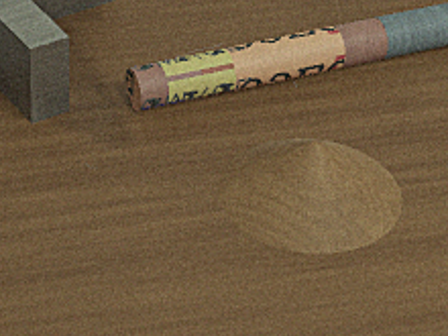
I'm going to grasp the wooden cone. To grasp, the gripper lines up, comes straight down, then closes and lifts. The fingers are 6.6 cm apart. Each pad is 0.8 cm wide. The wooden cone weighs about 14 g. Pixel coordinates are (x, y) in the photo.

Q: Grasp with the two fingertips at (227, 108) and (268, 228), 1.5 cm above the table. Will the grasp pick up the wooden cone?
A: No
